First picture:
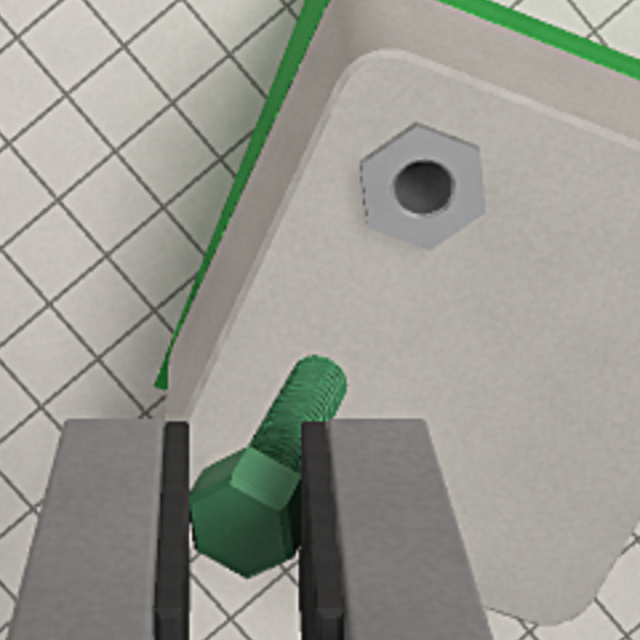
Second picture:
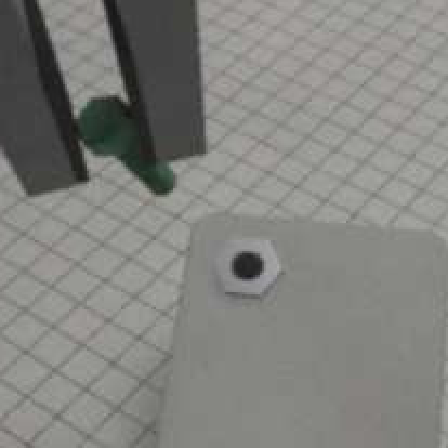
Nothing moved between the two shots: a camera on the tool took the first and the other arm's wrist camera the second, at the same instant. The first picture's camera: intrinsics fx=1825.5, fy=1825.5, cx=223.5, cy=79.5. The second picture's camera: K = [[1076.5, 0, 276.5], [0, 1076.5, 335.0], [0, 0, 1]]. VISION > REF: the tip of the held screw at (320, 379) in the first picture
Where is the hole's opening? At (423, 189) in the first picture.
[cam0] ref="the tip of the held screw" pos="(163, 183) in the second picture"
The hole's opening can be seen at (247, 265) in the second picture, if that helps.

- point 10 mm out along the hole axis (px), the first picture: (434, 231)
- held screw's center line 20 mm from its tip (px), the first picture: (247, 513)
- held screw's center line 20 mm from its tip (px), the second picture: (106, 125)
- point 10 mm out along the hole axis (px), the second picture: (244, 240)
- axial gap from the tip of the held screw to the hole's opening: 0.0369 m
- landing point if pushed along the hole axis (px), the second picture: (186, 284)
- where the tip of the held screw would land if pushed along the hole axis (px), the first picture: (302, 195)
